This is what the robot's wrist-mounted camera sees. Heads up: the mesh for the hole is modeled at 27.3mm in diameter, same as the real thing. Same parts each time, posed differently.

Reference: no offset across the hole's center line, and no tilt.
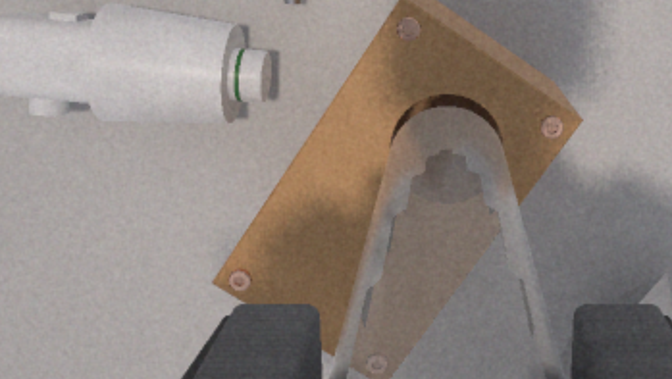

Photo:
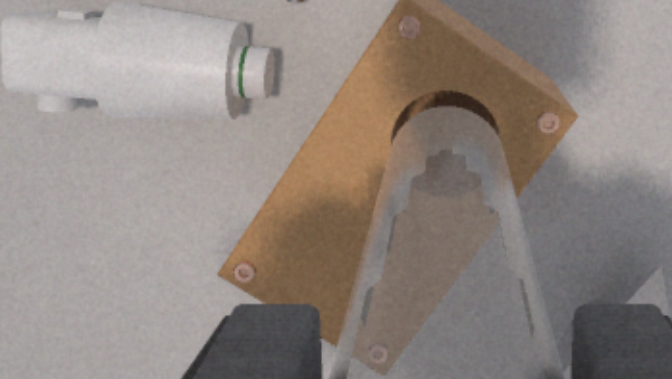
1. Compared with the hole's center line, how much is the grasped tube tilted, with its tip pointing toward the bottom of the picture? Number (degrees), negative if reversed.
0
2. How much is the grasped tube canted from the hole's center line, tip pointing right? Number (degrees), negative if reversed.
0
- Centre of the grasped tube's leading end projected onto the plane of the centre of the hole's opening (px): (446, 144)
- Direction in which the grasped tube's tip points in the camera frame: [0.00, -0.25, 0.97]

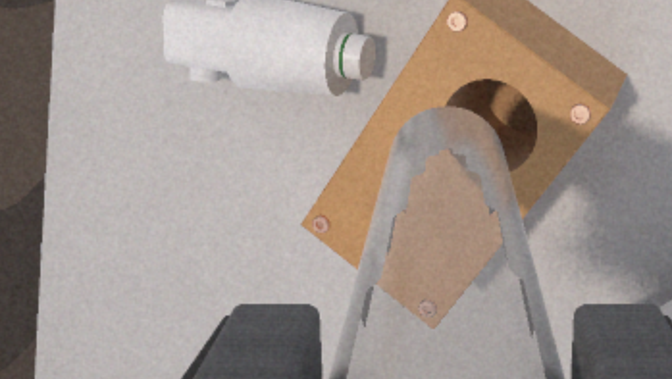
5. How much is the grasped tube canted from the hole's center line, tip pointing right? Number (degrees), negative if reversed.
-17
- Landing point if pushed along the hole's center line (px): (490, 121)
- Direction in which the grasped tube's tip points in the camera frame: [0.00, -0.25, 0.97]
